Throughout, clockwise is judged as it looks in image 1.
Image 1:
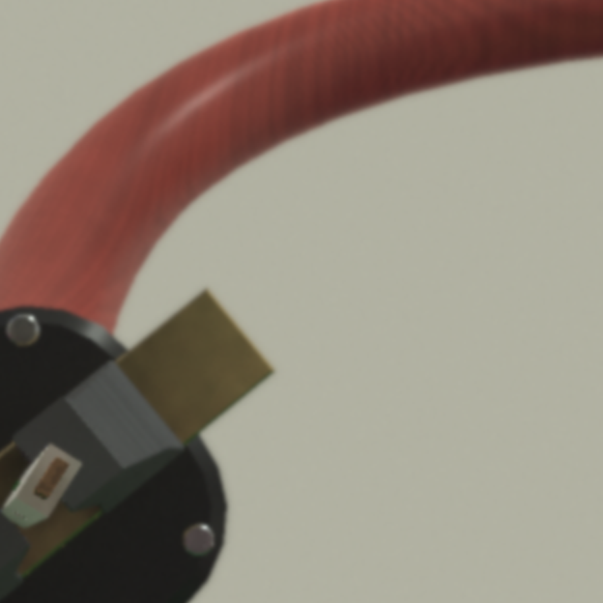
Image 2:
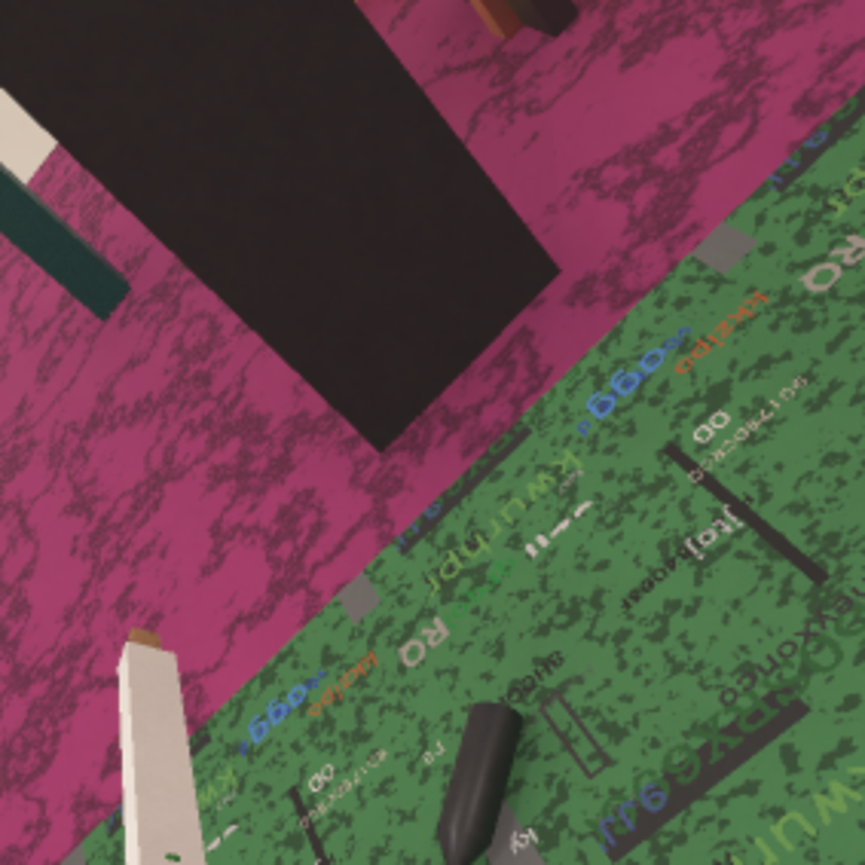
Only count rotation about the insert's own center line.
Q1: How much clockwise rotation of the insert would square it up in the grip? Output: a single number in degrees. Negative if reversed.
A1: 18

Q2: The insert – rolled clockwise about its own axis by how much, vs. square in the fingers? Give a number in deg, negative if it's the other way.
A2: -18
